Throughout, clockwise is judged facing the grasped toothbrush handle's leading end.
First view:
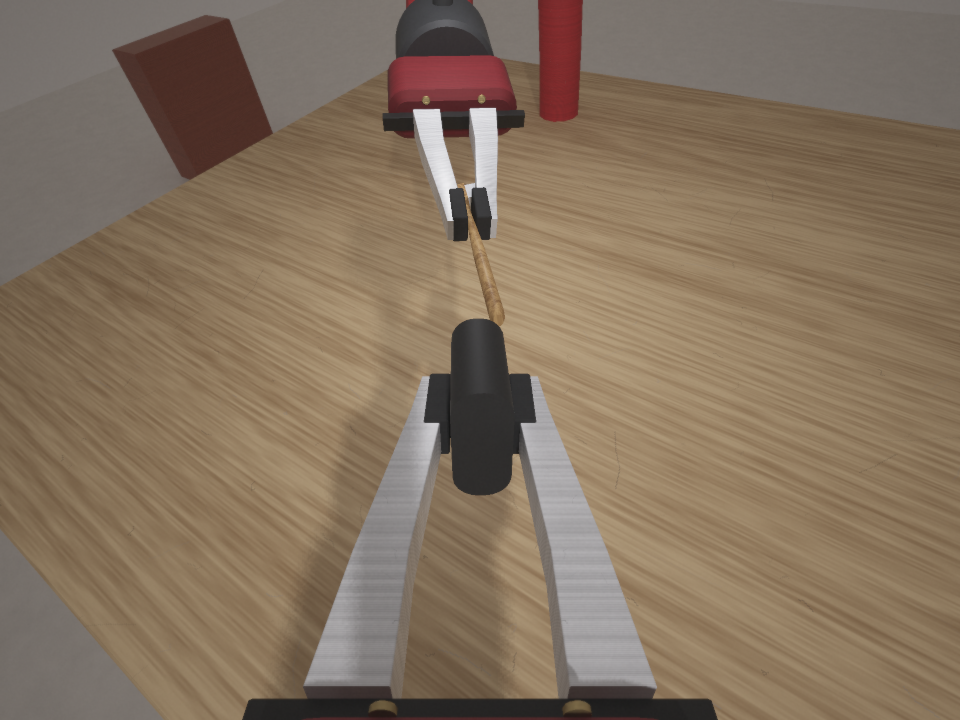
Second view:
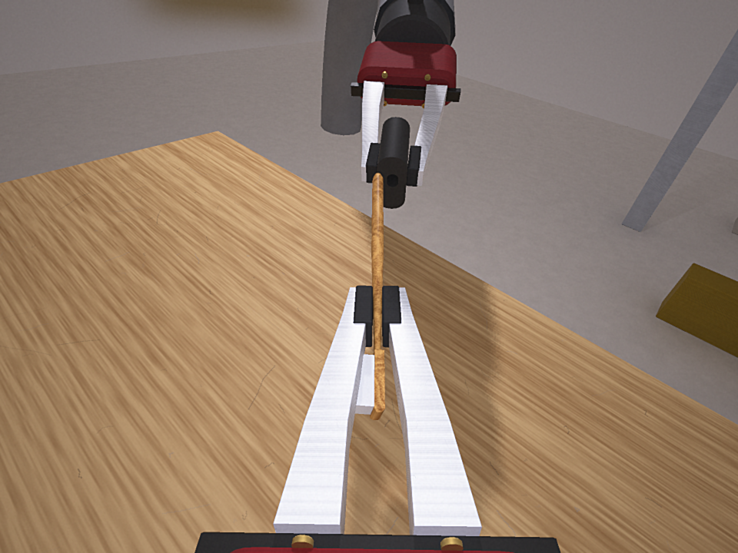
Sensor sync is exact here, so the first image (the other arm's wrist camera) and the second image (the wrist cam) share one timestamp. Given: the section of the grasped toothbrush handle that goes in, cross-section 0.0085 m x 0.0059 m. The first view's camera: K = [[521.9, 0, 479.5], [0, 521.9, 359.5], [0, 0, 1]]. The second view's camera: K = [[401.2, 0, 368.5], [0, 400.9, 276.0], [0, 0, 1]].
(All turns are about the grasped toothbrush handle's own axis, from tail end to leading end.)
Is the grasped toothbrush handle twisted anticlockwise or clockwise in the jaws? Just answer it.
Anticlockwise
